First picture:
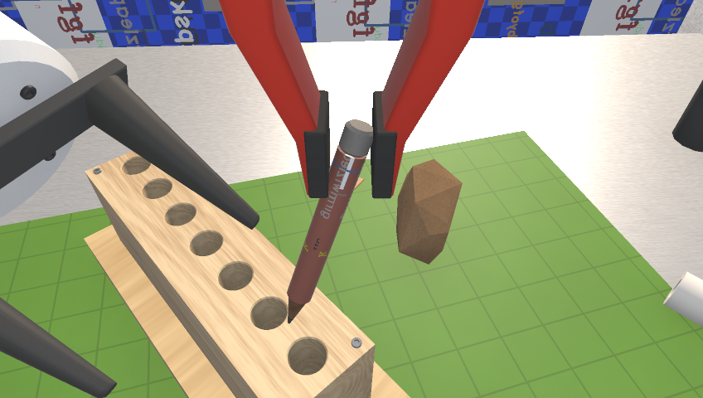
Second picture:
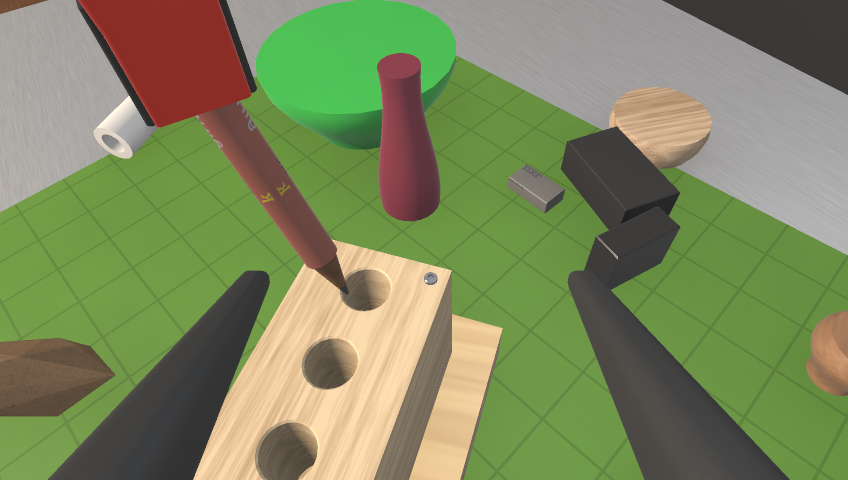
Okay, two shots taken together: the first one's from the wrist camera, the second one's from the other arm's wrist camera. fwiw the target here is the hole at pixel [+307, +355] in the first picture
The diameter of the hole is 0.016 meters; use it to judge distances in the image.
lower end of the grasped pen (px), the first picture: (288, 322)
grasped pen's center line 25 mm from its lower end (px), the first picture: (305, 278)
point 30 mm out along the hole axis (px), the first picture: (302, 315)
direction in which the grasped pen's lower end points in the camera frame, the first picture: [-0.31, 0.80, 0.51]
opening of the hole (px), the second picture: (366, 288)
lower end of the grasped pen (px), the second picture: (347, 293)
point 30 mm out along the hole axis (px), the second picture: (352, 230)
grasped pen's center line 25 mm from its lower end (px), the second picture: (305, 233)
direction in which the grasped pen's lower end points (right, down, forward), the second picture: [0.36, 0.71, 0.61]
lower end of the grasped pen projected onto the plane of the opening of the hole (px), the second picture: (353, 314)
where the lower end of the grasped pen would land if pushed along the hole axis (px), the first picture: (291, 338)

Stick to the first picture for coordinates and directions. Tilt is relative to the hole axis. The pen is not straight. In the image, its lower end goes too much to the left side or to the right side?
left

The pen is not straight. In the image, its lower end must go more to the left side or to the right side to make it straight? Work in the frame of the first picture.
right

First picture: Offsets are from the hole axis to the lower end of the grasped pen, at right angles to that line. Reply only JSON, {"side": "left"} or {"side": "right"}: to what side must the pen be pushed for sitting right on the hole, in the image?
{"side": "right"}

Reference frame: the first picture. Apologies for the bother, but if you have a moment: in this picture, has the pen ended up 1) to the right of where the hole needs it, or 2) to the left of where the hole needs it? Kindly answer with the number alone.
2

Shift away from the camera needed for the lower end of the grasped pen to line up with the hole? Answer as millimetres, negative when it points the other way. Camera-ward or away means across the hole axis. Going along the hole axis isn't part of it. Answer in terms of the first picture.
-9

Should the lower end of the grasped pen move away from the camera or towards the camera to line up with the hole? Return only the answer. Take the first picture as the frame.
towards

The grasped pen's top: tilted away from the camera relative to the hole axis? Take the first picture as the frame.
yes
